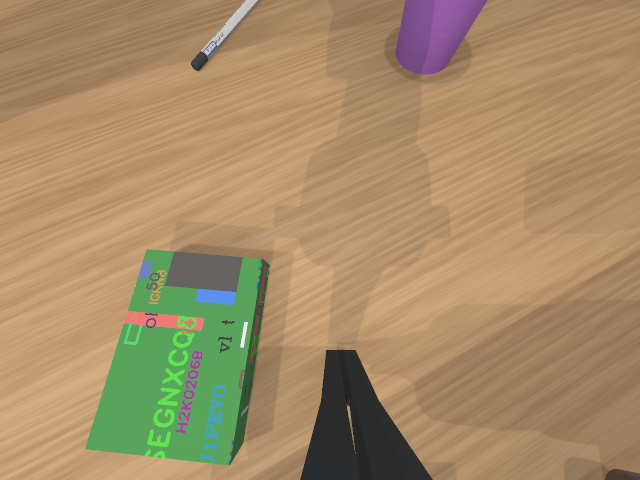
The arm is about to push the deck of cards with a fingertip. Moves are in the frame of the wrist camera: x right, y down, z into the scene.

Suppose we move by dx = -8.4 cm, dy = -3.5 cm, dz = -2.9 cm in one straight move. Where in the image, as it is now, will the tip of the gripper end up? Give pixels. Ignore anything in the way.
[142, 302]

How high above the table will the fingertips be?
4.4 cm

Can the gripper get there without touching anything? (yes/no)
yes

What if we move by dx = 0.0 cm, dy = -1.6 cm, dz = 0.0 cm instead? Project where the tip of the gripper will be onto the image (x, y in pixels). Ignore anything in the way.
[340, 323]

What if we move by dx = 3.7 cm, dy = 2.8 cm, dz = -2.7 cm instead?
[434, 453]

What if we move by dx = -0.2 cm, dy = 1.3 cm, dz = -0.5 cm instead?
[337, 382]

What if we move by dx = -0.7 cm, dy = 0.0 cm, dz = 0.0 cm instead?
[327, 353]
